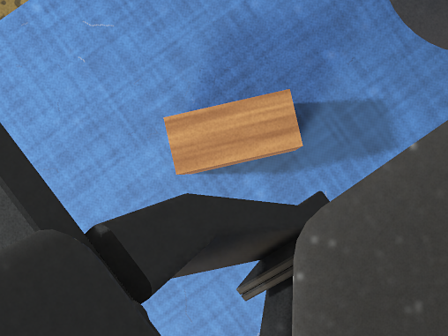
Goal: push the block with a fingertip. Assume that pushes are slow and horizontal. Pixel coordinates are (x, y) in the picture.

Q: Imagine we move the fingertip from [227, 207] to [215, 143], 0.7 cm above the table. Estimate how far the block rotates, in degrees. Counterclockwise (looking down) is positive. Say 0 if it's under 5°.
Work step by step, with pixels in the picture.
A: In the picture, it goes mostly up.
The center of mass is at [235, 135].
The push's line passes left of the center of mass.
Pushing up, left of the center of mass, turns it clockwise.
Answer: -42
